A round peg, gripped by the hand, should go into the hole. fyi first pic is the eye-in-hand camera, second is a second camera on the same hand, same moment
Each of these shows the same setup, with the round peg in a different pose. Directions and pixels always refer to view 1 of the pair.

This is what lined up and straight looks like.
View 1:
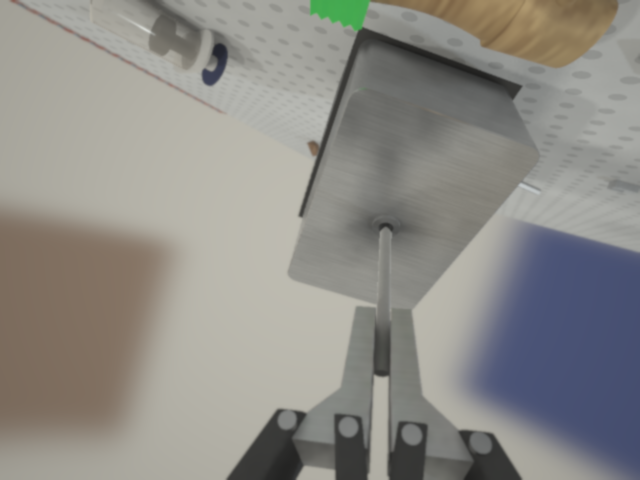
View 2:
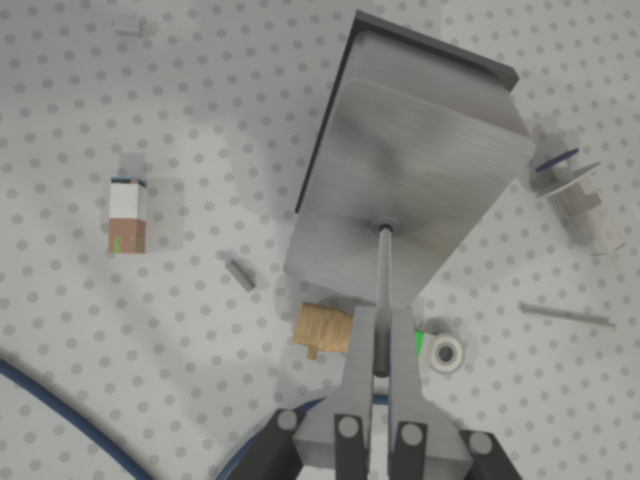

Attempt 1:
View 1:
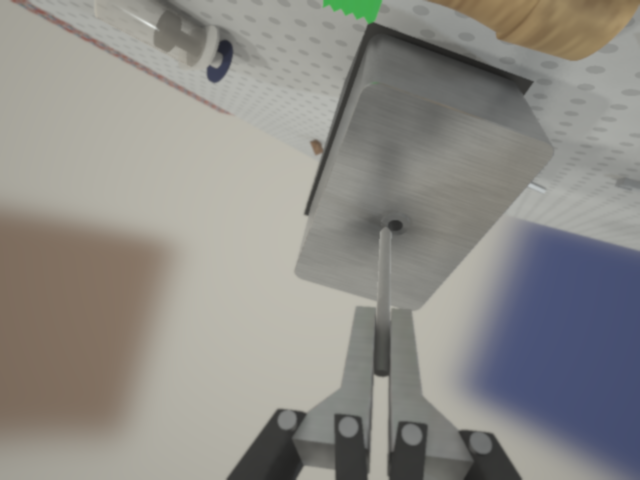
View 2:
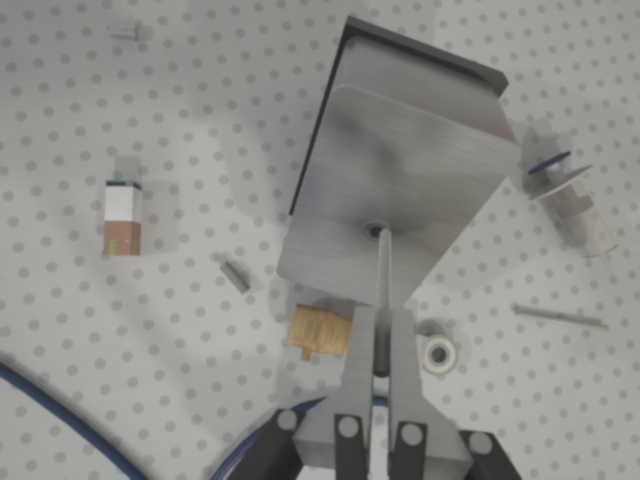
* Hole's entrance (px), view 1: [395, 225]
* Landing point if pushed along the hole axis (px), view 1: [385, 228]
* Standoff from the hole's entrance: 0.1 mm

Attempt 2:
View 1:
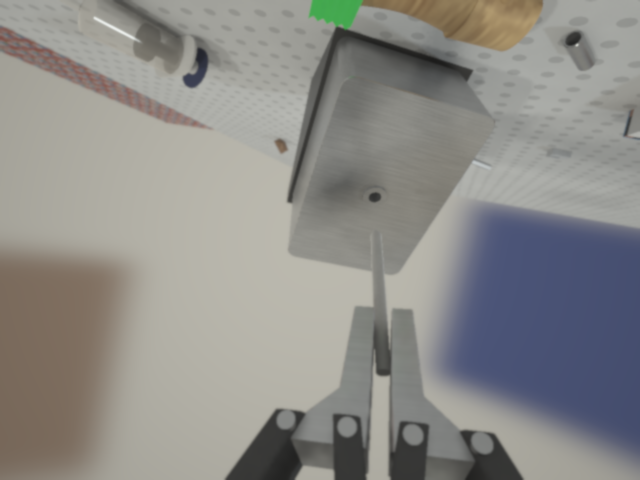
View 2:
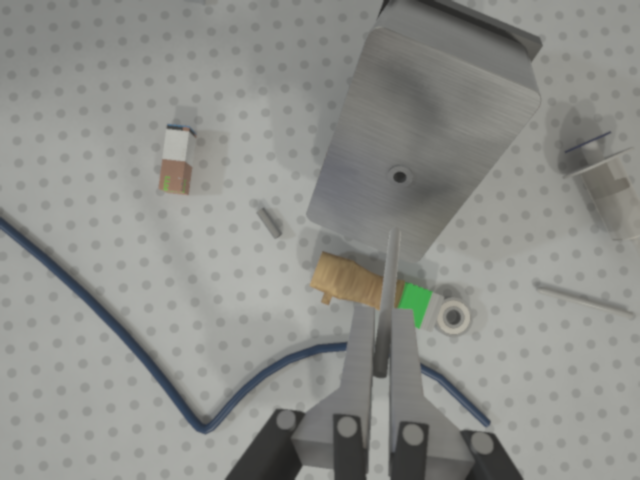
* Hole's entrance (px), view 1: [374, 197]
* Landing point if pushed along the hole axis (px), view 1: [369, 189]
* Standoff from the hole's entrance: 29.9 mm
